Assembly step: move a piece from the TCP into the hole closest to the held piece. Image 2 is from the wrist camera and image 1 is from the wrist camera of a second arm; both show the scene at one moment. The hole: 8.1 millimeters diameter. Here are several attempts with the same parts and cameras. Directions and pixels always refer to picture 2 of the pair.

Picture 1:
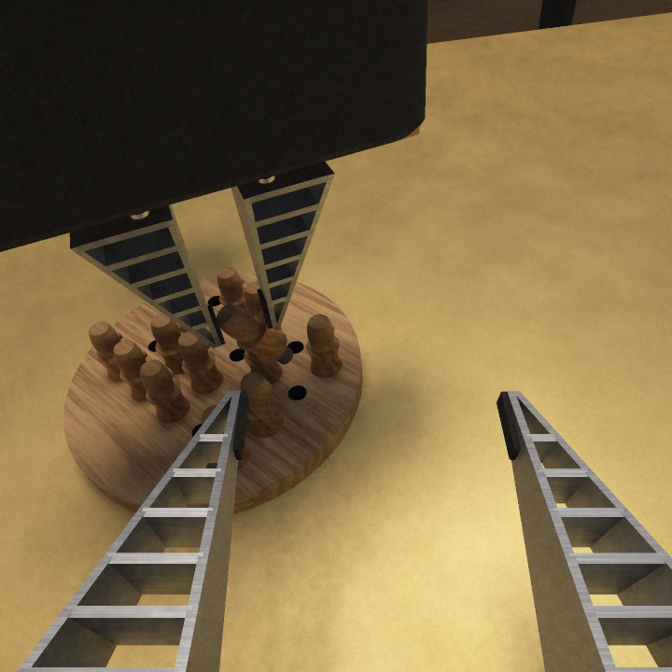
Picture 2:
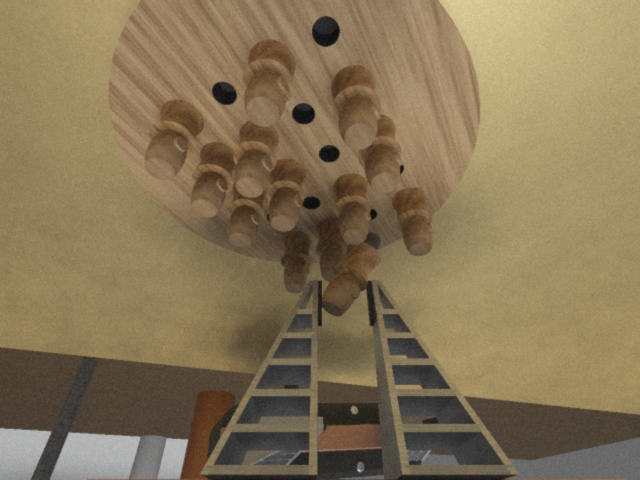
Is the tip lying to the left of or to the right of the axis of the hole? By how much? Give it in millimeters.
Right, 0.7 mm
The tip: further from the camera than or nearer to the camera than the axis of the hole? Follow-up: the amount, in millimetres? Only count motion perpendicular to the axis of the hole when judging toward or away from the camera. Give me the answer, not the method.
Nearer, 4.9 mm
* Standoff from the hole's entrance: 18.3 mm

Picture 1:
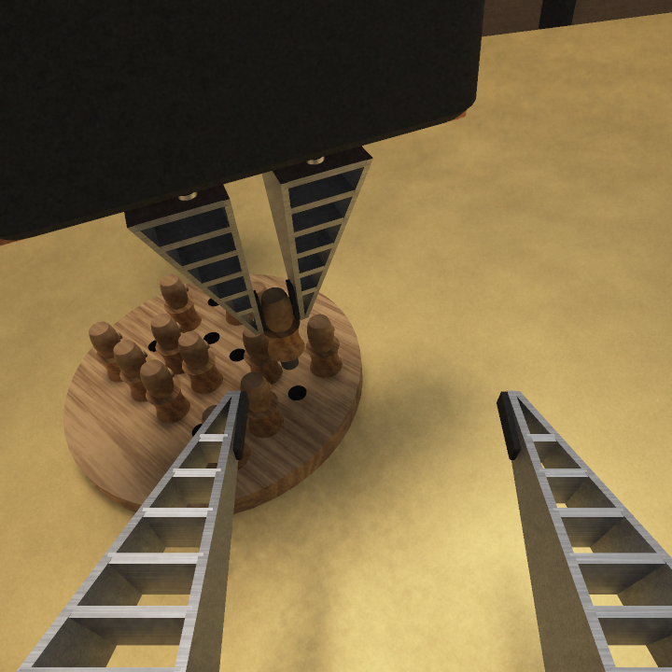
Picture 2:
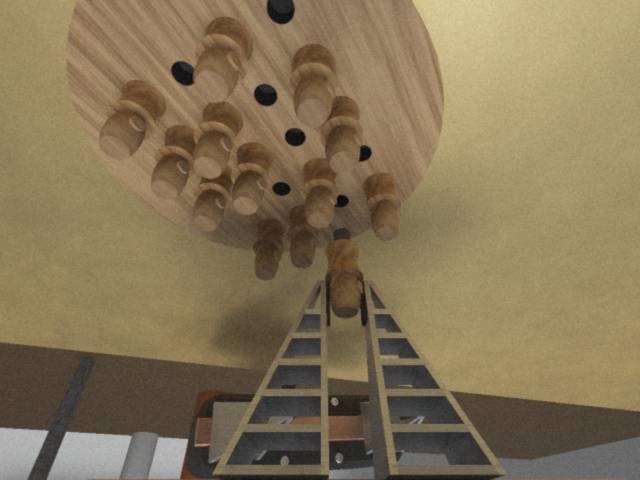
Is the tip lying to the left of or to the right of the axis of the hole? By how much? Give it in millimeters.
0.0 mm
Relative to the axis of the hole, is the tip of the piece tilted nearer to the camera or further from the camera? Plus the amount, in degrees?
0.0°
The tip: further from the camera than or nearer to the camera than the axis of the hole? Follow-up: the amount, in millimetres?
0.0 mm
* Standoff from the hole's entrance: 19.2 mm

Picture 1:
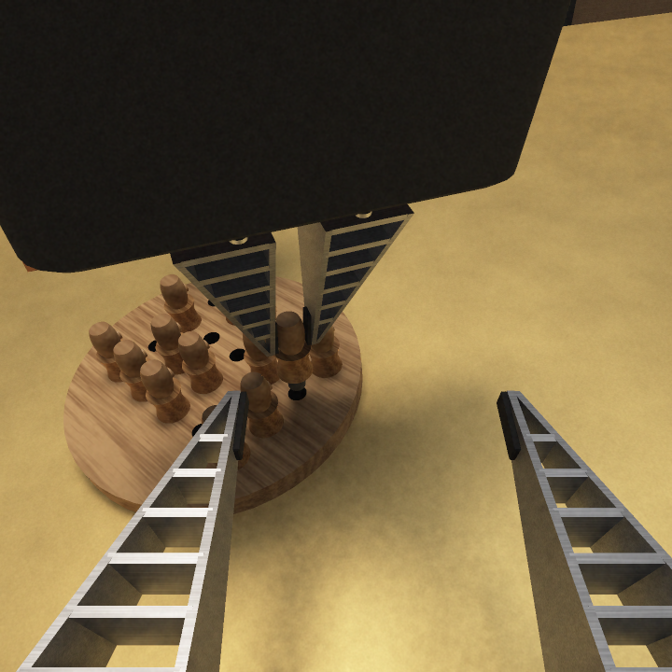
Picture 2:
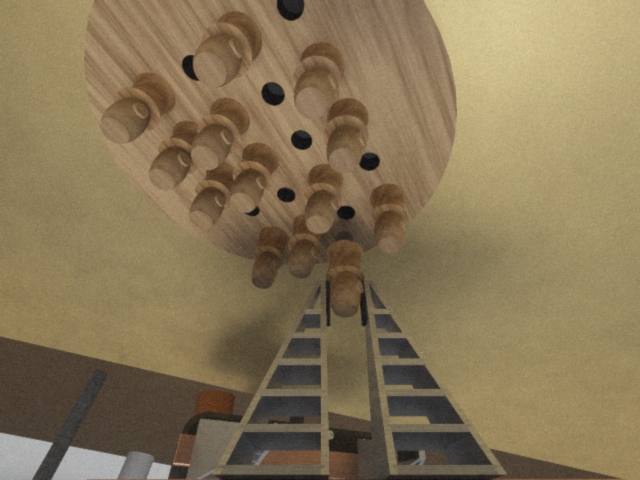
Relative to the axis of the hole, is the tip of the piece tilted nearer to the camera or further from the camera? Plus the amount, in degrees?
Nearer, 0.7°
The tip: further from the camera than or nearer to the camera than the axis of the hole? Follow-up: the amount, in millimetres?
Further, 4.3 mm
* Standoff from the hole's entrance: 10.6 mm
